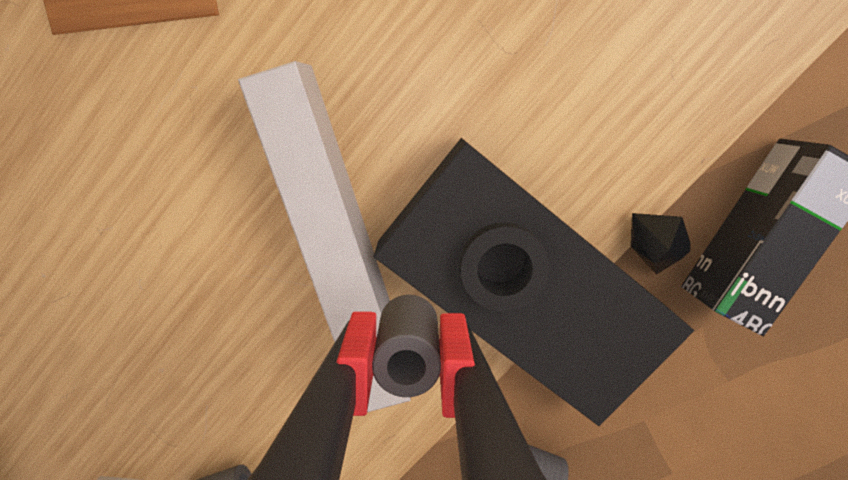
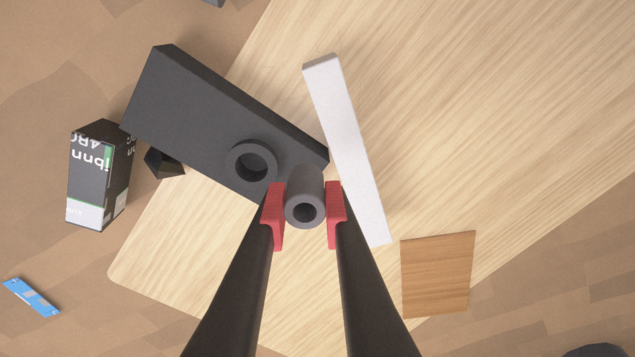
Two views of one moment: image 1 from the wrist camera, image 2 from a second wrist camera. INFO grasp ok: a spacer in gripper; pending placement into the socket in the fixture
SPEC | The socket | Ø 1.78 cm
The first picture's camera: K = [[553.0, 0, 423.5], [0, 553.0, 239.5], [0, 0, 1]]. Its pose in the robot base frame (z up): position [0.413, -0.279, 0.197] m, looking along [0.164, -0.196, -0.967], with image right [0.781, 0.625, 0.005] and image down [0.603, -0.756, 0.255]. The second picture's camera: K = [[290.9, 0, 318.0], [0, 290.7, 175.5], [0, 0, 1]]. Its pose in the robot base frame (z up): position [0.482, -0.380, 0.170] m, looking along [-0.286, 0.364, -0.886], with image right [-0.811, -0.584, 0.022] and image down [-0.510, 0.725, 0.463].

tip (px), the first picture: (408,321)
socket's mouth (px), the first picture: (505,270)
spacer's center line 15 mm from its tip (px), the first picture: (407,345)
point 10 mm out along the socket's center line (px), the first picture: (509,280)
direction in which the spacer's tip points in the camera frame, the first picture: [-0.01, -0.26, 0.97]
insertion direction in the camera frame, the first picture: [-0.01, -0.26, 0.97]
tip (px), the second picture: (305,178)
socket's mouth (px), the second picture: (251,167)
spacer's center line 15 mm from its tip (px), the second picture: (305,196)
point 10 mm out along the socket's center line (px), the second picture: (247,176)
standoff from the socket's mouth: 27.4 mm
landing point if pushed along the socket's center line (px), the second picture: (306,154)
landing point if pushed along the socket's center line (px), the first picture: (410,287)
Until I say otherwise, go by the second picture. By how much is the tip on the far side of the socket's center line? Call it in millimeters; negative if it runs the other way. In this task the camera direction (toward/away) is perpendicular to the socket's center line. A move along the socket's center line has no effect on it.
-15.3
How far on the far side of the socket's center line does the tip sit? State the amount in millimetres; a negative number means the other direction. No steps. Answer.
-15.3
